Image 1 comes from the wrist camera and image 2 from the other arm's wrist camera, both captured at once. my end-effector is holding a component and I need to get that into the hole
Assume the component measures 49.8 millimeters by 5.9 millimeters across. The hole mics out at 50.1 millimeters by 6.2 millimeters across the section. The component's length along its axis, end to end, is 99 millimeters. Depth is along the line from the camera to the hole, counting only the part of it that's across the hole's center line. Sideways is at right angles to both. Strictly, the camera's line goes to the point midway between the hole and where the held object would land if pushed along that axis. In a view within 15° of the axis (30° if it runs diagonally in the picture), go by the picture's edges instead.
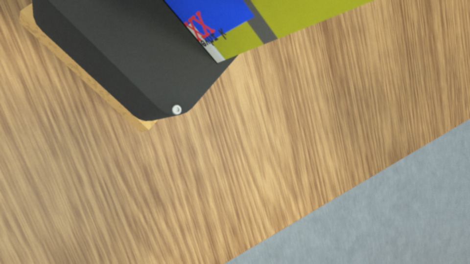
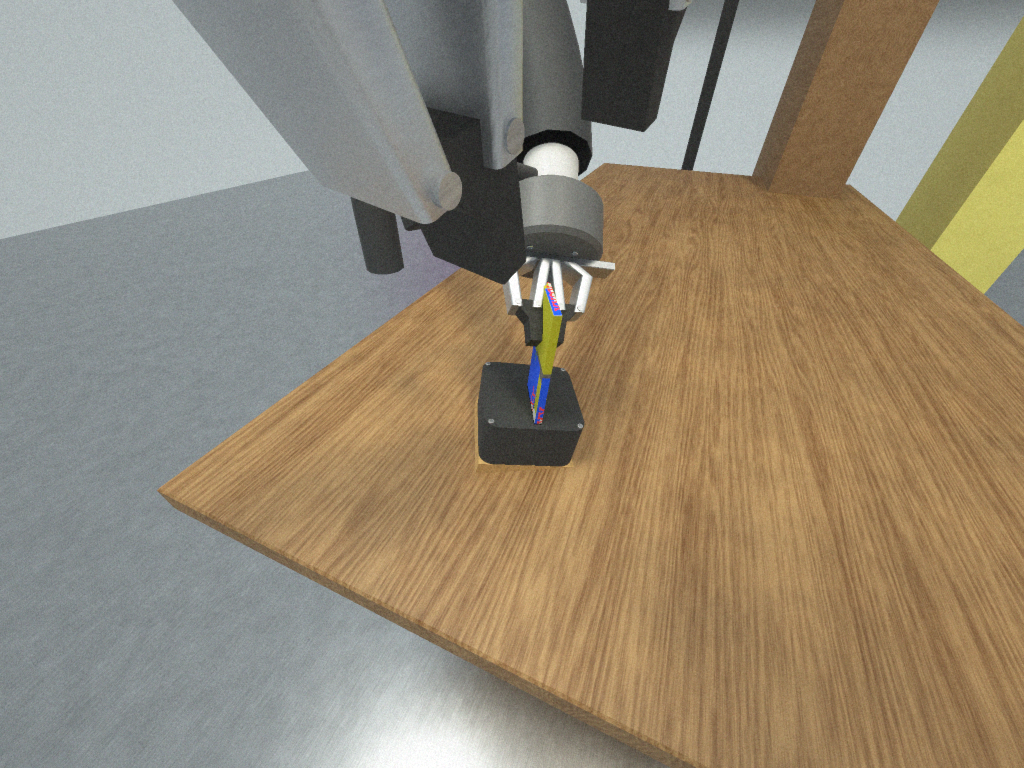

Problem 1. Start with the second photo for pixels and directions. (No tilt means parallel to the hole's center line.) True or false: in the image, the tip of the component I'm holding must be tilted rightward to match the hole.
False
